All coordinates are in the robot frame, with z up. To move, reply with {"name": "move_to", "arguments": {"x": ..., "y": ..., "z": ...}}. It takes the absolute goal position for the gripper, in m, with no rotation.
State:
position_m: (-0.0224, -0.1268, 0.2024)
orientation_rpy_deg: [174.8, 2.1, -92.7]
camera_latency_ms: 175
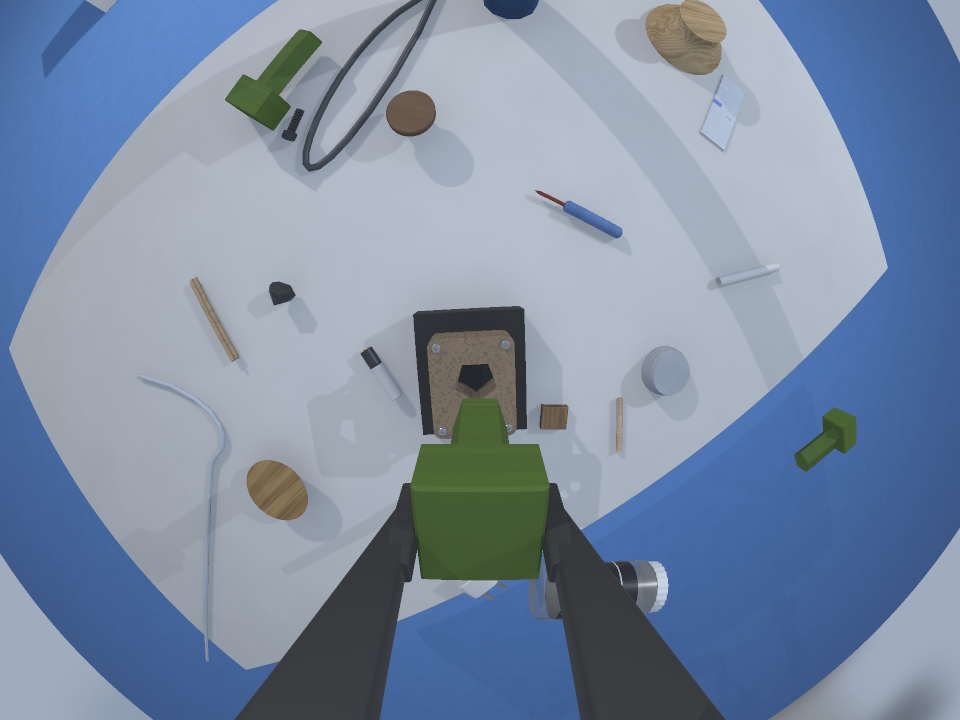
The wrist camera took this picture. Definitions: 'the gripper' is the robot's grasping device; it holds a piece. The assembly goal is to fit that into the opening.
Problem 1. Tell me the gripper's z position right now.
0.2024
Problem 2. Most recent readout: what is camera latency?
175 ms
